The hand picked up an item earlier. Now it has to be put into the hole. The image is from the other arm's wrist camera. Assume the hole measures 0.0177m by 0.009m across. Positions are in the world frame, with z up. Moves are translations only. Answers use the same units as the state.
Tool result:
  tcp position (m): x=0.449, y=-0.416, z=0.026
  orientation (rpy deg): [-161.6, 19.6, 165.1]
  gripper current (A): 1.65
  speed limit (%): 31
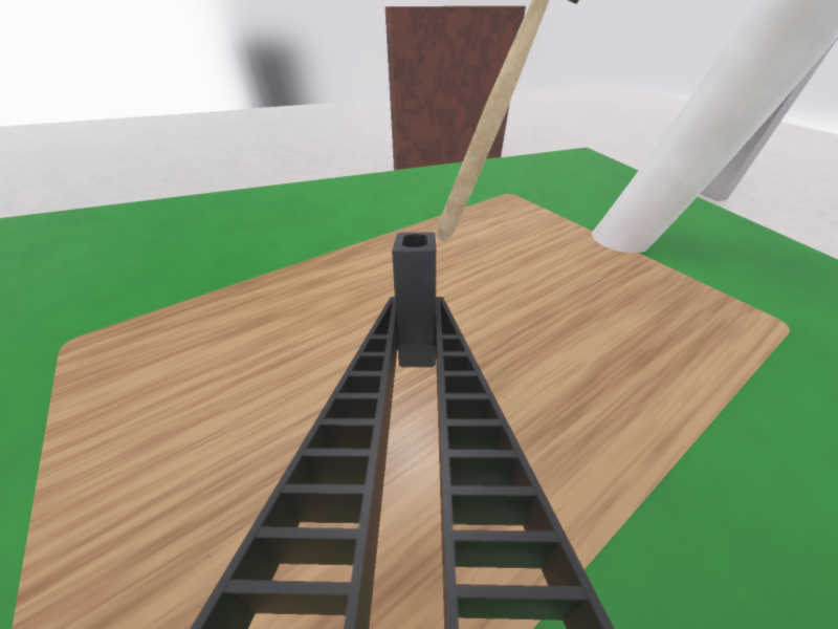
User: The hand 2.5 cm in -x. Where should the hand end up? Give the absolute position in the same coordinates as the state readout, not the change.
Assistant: x=0.424, y=-0.416, z=0.026
